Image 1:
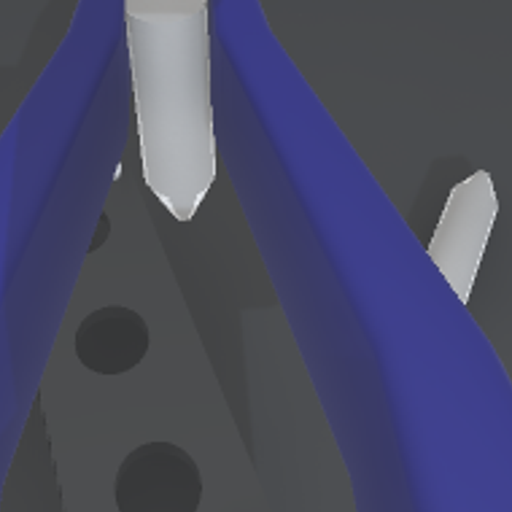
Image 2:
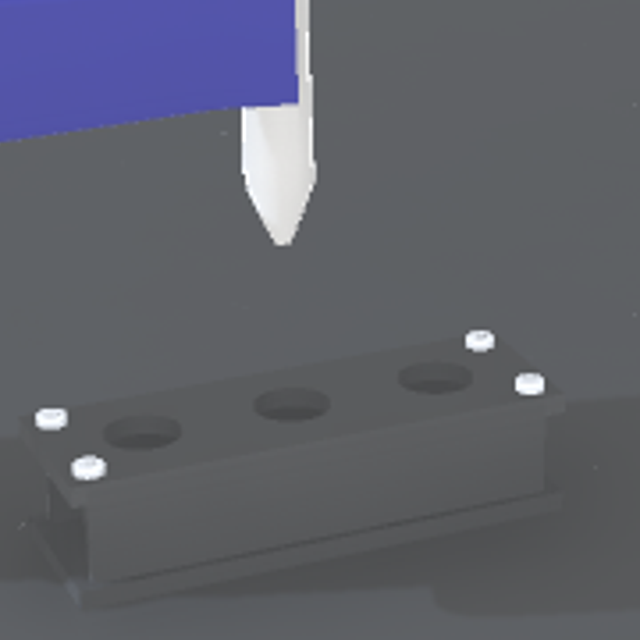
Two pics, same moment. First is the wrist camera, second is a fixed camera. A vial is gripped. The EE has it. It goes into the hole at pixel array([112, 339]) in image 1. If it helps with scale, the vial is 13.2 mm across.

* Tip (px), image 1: (183, 214)
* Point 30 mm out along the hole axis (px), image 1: (104, 250)
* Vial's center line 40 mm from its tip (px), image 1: (169, 51)
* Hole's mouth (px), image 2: (292, 404)
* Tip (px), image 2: (282, 241)
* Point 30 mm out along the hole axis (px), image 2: (286, 266)
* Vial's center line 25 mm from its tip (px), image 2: (276, 112)
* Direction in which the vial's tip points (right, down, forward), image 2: [0.00, 0.87, 0.49]
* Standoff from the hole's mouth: 41.4 mm
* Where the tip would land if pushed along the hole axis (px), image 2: (290, 437)
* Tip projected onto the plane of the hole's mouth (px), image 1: (184, 341)
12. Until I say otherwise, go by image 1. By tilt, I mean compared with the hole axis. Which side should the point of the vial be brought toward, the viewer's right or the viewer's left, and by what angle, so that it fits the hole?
The viewer's left, 3°
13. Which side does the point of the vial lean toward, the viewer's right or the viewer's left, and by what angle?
The viewer's right, 3°
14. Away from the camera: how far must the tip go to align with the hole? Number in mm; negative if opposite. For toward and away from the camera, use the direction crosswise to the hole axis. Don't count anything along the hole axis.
1.9
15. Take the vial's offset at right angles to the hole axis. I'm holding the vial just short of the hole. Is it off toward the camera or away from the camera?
It's off toward the camera.
